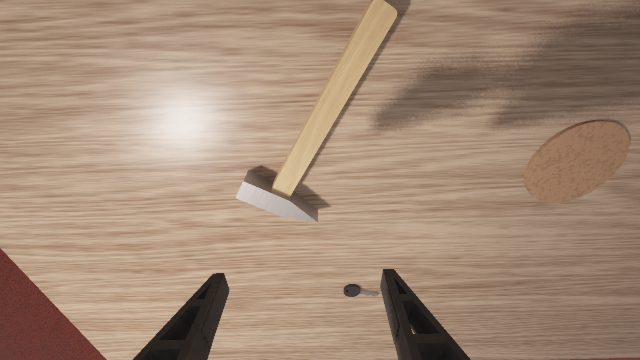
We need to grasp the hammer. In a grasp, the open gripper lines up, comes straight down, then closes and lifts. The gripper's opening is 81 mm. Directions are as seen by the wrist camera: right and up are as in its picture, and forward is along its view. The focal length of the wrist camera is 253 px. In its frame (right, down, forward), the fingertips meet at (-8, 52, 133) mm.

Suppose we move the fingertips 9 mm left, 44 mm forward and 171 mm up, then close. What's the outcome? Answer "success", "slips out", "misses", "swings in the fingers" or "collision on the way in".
collision on the way in
